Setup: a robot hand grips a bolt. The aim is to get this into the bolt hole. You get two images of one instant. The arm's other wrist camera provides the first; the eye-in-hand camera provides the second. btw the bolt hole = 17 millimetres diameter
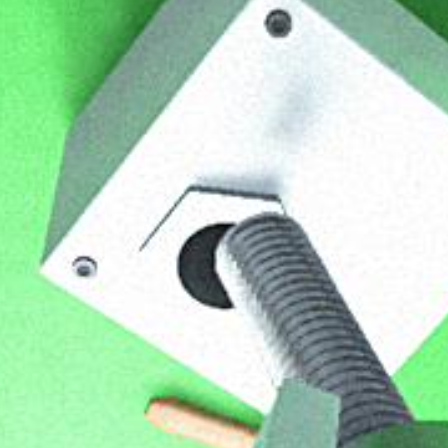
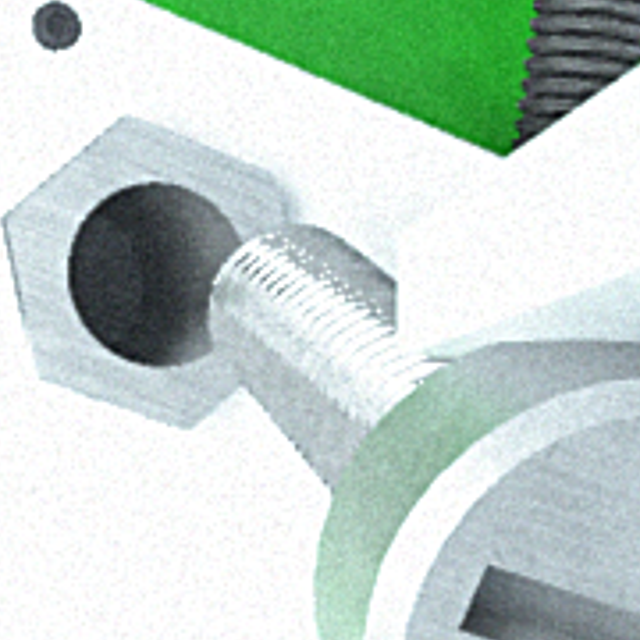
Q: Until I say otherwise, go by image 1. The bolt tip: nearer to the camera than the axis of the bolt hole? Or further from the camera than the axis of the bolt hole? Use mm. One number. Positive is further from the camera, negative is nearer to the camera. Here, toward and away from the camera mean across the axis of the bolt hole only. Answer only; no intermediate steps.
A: -7.6
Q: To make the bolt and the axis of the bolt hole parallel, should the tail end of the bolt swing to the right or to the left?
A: left
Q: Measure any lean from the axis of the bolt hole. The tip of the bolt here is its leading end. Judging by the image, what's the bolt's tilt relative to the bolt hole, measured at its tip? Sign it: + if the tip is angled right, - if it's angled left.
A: -12°
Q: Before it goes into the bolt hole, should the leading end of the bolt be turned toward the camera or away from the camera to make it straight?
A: away
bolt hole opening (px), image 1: (225, 266)
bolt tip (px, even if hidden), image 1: (262, 251)
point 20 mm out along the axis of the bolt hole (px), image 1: (228, 321)
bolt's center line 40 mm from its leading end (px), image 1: (339, 397)
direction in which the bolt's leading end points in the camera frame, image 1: [-0.35, -0.57, 0.74]
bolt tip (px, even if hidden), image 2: (292, 309)
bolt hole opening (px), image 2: (159, 275)
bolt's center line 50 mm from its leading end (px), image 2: (471, 488)
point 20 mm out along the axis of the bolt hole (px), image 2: (213, 270)
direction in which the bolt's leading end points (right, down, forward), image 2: [-0.33, -0.37, 0.87]
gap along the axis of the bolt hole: 11.4 mm
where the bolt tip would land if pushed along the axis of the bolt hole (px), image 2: (258, 309)
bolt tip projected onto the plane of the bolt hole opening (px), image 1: (259, 223)
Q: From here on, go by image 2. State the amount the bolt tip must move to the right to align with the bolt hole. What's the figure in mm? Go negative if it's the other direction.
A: -9.4
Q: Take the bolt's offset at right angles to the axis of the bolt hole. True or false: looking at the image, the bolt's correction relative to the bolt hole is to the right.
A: False
